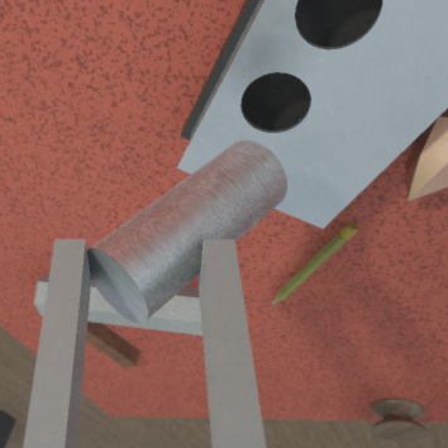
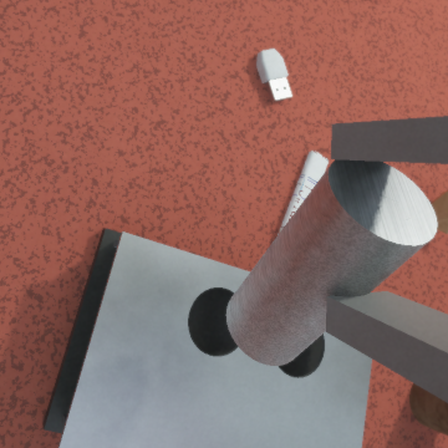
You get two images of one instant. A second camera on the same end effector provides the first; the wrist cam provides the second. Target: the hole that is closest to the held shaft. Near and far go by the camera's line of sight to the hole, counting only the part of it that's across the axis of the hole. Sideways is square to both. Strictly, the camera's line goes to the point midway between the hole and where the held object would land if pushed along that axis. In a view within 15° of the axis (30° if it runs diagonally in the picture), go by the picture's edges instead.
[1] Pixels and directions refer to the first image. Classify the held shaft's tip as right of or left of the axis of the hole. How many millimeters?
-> 5.0 mm left
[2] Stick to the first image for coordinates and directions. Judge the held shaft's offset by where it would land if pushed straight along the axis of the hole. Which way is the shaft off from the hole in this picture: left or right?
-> left
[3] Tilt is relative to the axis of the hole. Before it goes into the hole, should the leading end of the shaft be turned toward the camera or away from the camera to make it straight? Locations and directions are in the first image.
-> toward
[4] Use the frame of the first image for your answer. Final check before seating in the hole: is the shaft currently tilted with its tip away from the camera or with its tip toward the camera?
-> It is tilted with its tip 4° away from the camera.
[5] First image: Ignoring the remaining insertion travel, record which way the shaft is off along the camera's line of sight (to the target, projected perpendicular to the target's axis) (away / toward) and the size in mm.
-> Away, 2.2 mm
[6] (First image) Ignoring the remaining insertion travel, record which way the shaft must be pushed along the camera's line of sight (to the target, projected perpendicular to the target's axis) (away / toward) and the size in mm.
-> Toward, 2.2 mm
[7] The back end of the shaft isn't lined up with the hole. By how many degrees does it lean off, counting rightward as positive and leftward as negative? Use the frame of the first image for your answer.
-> -32°
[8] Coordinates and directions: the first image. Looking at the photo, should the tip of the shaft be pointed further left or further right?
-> It should be pointed further left.
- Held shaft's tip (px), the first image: (254, 175)
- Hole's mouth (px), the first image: (275, 104)
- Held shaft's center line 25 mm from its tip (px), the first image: (210, 210)
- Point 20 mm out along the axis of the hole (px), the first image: (272, 133)
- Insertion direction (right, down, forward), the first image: [0.22, -0.77, 0.60]
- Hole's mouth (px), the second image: (218, 321)
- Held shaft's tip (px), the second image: (264, 324)
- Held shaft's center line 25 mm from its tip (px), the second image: (297, 287)
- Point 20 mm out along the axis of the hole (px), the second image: (241, 328)
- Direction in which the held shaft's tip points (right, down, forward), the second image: [-0.26, 0.69, 0.67]
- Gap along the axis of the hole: 42.5 mm
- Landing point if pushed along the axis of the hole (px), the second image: (211, 310)
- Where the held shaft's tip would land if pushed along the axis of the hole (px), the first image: (262, 108)
